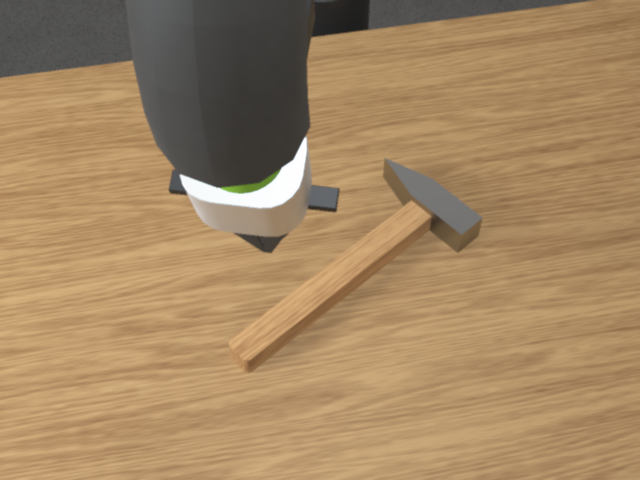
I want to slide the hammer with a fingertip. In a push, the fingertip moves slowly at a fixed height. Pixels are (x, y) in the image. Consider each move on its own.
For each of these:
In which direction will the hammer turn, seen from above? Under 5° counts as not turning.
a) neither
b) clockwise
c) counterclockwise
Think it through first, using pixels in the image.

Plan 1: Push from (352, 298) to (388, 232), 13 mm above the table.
Center of mass: (423, 215)
Looking along the push, its line passes 16 mm left of the center of mass.
Pushing on the left turns it clockwise.
Answer: b

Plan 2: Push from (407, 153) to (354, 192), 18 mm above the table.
Center of mass: (423, 215)
Looking along the push, its line passes 46 mm right of the center of mass.
Pushing on the right turns it counterclockwise.
Answer: c

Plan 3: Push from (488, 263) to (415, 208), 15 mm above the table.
Center of mass: (423, 215)
Looking along the push, its line passes 2 mm left of the center of mass.
That leaves almost no lever to turn it.
Answer: a
